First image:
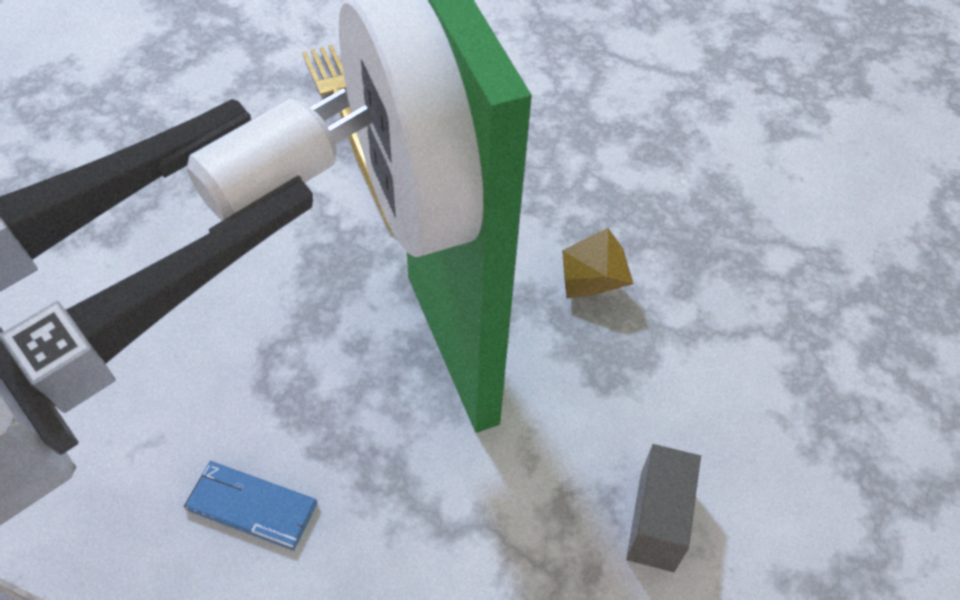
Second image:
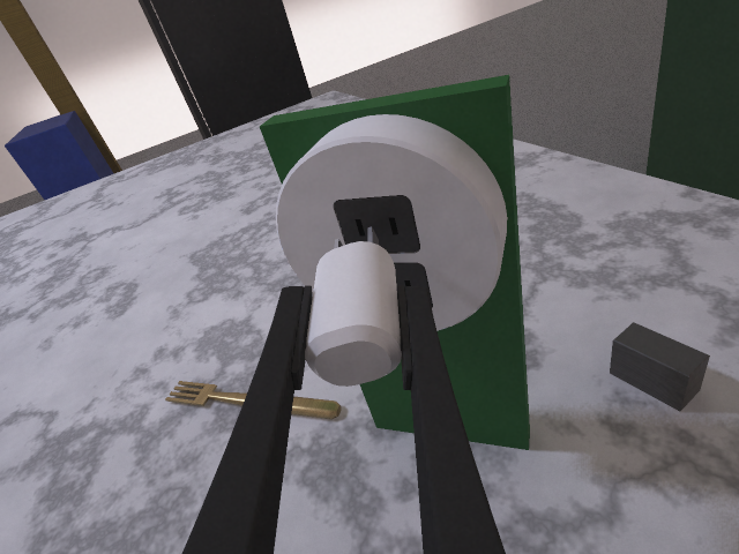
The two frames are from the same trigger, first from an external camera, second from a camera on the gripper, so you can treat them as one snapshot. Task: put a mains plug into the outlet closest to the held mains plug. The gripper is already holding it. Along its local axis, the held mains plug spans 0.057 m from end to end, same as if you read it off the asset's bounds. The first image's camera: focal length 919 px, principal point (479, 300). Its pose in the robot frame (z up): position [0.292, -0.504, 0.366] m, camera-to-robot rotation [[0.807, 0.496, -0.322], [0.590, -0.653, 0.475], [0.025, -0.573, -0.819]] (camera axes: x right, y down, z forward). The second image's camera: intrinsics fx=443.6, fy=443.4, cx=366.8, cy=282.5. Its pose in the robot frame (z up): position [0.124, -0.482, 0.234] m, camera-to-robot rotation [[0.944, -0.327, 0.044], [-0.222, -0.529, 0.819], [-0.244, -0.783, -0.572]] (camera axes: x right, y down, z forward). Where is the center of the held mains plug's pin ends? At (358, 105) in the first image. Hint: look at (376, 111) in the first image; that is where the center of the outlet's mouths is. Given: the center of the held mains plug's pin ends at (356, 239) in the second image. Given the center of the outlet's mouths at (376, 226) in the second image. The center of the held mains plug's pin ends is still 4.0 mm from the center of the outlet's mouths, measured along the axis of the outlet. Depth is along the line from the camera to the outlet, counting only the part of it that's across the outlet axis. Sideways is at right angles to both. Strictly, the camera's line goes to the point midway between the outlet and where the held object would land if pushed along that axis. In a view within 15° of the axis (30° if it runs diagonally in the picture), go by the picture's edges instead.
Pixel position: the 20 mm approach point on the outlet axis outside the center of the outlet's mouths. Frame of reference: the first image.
(315, 126)

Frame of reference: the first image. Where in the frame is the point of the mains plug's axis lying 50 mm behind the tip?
(225, 183)

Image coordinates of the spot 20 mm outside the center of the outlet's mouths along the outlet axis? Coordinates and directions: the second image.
(357, 260)

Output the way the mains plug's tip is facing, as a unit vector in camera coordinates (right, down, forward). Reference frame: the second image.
[0.00, -0.64, 0.77]

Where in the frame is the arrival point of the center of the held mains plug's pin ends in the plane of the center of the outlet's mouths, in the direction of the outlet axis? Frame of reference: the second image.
(360, 233)

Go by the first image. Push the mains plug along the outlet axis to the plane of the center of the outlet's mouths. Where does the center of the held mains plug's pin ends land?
(370, 102)

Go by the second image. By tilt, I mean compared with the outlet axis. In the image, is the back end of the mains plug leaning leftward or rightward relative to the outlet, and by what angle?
Rightward, 16.1°

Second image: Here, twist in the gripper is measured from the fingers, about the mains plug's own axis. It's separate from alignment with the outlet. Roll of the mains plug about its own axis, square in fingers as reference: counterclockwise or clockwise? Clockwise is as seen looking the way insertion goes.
counterclockwise

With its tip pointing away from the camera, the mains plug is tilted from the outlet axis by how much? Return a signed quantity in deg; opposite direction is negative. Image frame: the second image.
+9.1

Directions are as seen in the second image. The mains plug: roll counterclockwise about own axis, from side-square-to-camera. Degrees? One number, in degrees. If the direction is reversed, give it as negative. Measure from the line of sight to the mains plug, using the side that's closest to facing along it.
+25.2

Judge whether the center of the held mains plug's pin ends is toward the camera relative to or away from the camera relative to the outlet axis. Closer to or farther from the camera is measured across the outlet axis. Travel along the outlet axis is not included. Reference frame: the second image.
away

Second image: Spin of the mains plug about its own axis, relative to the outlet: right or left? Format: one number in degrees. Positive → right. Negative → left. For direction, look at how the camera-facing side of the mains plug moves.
-8.2

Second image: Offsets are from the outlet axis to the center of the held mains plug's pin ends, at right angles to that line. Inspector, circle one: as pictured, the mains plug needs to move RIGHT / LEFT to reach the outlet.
Right

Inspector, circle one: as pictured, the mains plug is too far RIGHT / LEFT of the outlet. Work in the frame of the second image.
Left
